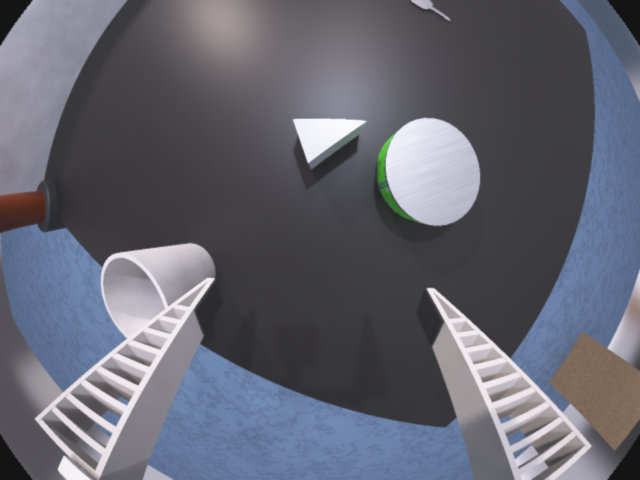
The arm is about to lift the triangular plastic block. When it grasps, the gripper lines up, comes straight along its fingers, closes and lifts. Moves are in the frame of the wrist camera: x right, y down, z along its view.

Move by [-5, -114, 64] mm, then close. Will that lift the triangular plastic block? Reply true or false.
true
